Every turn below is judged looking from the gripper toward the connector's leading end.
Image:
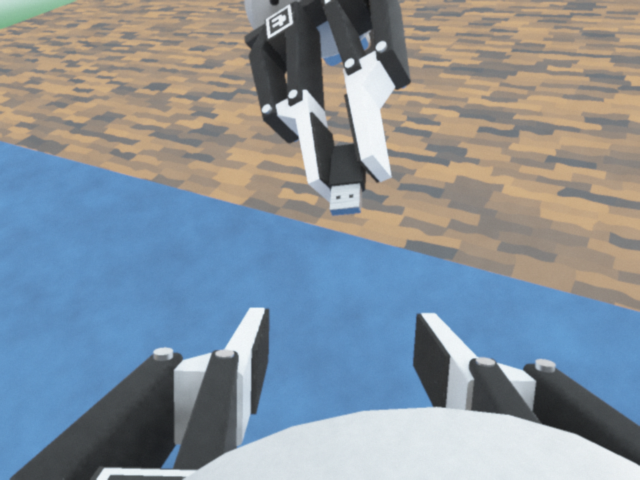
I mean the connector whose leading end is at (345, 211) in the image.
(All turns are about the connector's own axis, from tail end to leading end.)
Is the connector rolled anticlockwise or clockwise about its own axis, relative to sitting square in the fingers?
anticlockwise

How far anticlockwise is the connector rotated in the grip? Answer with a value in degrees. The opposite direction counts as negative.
+16.0
